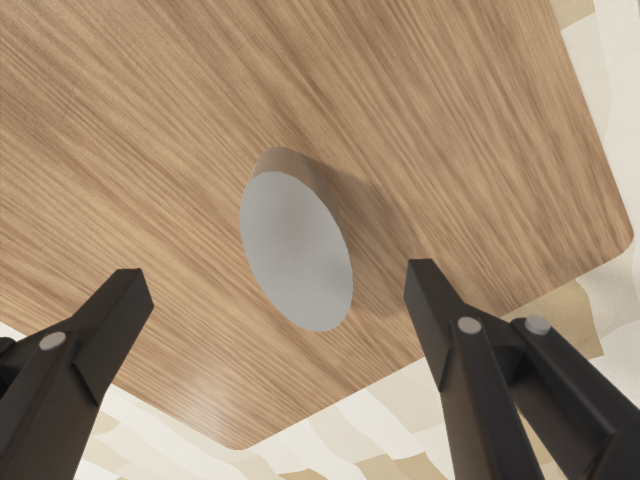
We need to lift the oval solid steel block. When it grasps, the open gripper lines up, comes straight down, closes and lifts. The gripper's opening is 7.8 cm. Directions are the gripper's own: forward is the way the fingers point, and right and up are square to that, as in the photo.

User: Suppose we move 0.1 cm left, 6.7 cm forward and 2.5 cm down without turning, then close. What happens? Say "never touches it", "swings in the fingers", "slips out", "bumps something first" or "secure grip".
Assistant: secure grip

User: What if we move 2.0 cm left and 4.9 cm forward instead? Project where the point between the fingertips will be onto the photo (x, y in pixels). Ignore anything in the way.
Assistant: (238, 214)

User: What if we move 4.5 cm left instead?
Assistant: (128, 289)

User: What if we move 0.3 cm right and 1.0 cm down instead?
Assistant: (289, 309)

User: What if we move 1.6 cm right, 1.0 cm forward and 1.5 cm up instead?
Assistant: (327, 225)
